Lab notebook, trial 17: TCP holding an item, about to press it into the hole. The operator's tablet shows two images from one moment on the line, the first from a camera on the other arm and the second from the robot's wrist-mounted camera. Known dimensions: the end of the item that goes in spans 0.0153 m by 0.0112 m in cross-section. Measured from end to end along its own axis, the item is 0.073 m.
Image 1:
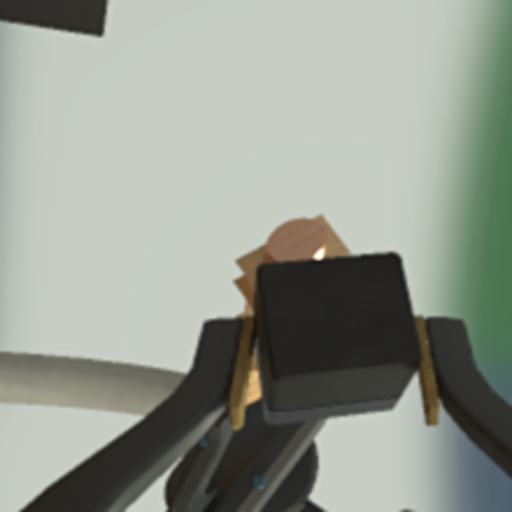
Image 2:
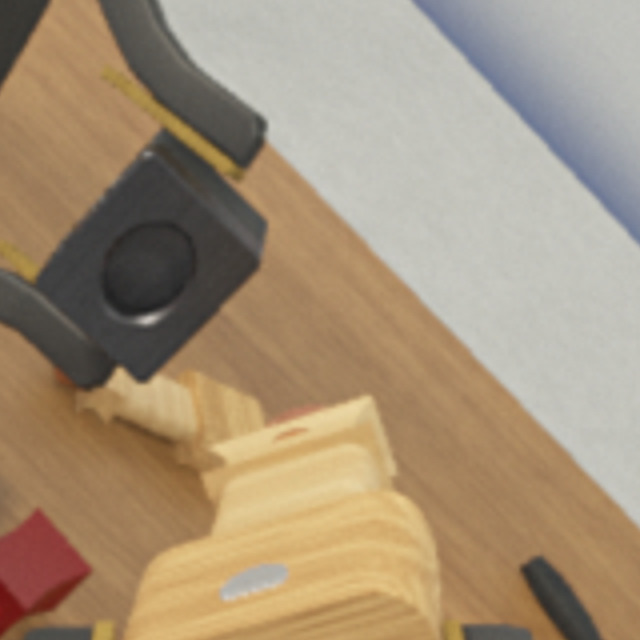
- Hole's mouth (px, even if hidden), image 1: (323, 365)
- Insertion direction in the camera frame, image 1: [0.12, -0.37, -0.92]
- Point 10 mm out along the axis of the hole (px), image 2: (138, 291)
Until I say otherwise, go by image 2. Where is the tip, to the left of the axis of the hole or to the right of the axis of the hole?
Right
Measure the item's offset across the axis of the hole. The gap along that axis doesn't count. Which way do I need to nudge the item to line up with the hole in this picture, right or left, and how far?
Left, 28.4 mm
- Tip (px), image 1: (297, 240)
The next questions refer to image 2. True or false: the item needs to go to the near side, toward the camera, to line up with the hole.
True
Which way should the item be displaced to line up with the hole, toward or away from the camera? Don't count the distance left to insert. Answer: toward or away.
toward
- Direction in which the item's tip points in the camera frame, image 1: [0.15, -0.38, -0.91]
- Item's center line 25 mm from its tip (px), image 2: (296, 508)
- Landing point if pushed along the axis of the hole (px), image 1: (299, 224)
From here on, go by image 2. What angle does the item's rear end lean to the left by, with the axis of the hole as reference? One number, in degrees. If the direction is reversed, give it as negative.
1
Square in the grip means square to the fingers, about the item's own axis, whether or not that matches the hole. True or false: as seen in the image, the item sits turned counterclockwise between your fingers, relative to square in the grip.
True
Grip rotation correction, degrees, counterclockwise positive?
-19°
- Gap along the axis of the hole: 7.2 mm
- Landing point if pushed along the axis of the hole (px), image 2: (306, 425)
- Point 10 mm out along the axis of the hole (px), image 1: (318, 381)
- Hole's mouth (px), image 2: (146, 273)
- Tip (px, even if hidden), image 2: (305, 441)
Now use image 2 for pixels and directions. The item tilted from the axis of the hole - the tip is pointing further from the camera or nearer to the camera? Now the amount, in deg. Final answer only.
1 degree nearer
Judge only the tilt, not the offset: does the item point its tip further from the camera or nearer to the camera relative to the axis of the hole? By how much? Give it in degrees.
1 degree nearer
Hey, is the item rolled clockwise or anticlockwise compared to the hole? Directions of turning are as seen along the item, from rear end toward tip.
Clockwise
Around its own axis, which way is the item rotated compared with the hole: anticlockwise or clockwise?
Clockwise
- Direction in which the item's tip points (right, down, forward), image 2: [0.08, -0.50, 0.86]
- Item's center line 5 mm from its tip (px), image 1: (294, 251)
